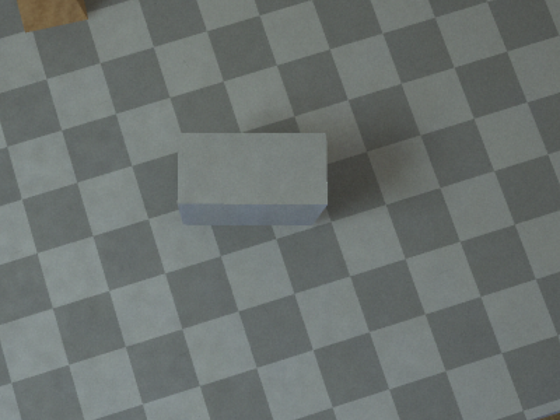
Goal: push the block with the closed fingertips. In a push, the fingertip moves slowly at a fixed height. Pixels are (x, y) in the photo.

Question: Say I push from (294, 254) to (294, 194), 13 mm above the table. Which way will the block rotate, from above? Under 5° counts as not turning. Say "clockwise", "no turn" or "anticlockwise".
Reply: anticlockwise
